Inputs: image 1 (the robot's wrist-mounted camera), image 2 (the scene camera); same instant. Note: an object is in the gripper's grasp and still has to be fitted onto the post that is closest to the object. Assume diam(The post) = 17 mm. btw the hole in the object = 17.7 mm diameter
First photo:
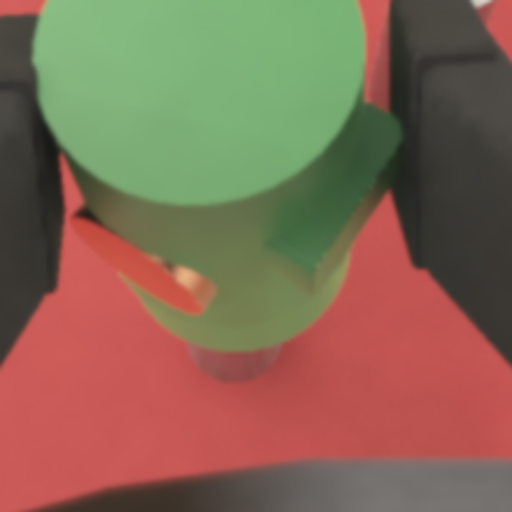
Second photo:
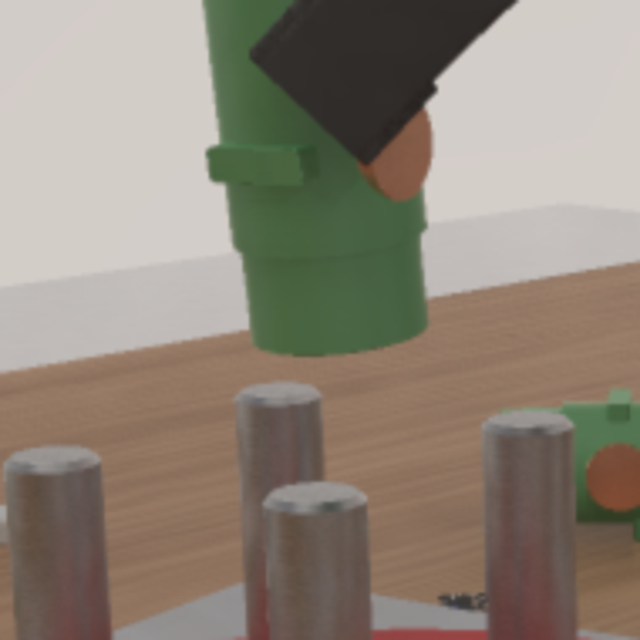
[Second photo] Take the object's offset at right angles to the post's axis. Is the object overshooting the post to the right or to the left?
right
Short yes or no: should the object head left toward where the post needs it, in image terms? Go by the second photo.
Yes
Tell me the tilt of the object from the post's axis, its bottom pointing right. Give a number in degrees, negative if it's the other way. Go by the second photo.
4
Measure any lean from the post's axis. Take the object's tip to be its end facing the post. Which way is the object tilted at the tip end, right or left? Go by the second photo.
Right
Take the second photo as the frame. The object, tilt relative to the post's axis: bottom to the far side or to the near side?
Far side
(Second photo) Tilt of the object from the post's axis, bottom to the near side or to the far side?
Far side
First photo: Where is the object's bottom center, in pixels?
(238, 241)
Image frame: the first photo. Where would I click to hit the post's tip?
(235, 254)
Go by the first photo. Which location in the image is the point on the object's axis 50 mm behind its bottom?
(204, 74)
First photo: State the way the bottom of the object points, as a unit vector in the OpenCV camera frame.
[0.05, 0.40, 0.92]
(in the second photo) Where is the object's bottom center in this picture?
(340, 332)
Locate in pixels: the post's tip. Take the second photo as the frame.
(314, 492)
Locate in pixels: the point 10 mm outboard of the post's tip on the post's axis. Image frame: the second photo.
(312, 432)
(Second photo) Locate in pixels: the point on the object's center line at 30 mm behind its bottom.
(320, 147)
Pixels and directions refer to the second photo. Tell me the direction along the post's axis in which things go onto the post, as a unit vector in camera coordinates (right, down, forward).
[0.02, 0.97, 0.24]
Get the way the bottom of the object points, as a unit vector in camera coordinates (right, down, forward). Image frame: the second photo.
[0.09, 0.95, 0.31]
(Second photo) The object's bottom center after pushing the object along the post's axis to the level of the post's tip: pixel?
(347, 491)
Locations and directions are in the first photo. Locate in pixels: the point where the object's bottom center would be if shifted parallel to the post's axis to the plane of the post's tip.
(236, 289)
